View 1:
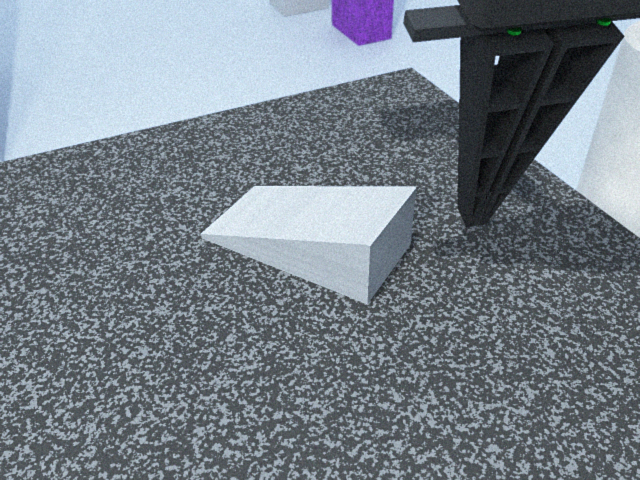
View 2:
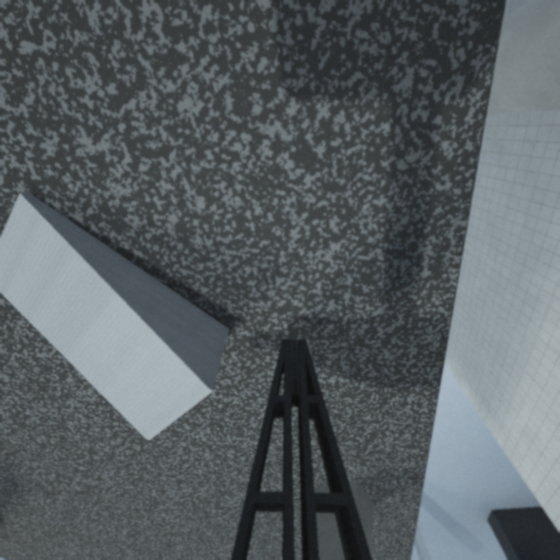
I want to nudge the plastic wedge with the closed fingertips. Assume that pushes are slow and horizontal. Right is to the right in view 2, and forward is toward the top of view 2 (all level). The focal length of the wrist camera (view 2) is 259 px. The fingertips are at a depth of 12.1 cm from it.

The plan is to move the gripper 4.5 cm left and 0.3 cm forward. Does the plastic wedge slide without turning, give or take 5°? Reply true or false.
true
